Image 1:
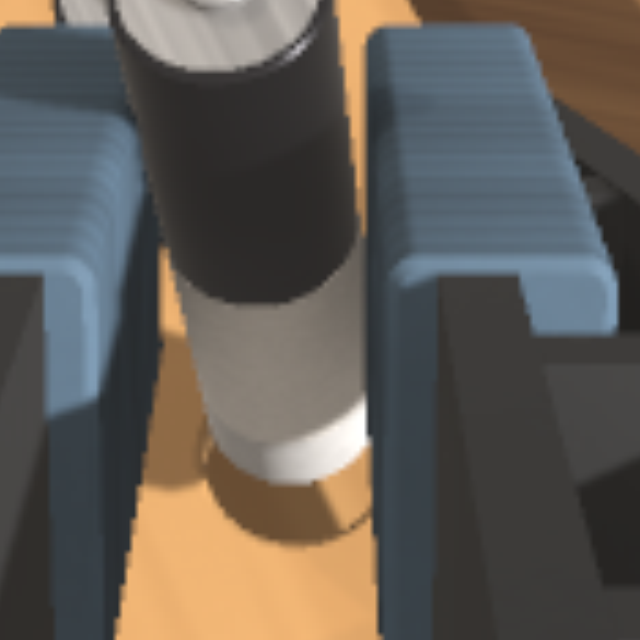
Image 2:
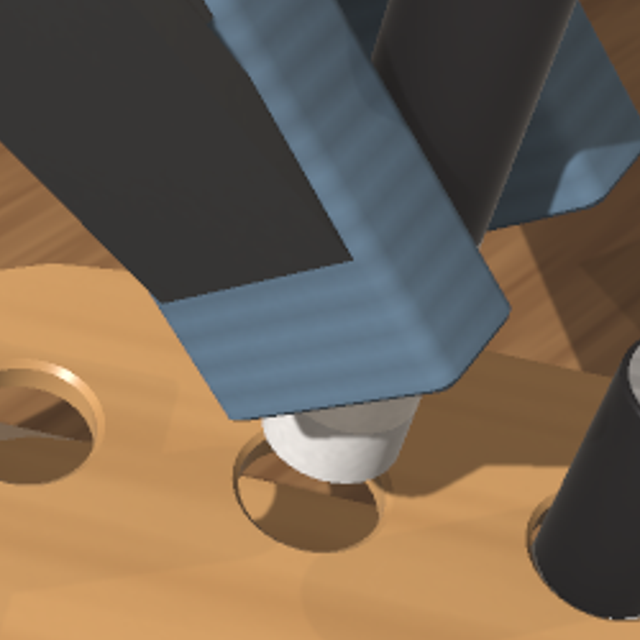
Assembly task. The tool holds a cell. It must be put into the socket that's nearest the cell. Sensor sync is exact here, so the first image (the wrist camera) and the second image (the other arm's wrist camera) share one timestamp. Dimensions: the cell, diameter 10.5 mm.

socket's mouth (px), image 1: (294, 454)
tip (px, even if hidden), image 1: (294, 406)
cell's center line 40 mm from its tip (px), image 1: (227, 32)
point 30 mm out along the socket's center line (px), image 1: (291, 210)
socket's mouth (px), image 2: (313, 485)
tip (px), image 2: (330, 432)
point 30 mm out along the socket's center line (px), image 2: (399, 214)
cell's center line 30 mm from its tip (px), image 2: (438, 121)
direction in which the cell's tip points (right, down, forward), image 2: [-0.13, 0.68, 0.72]
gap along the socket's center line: 6.8 mm
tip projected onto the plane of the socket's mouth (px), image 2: (313, 486)
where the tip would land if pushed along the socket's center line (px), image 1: (294, 454)
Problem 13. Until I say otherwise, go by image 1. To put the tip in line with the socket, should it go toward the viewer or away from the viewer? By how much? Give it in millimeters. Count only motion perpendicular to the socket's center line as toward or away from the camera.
0.0 mm
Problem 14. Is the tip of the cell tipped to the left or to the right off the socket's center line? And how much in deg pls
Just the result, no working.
right, 4 degrees
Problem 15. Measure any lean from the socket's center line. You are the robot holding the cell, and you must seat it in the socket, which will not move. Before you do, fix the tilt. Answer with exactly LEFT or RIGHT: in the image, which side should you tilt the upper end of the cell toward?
RIGHT
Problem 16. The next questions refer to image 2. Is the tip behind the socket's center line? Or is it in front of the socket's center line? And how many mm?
0.0 mm
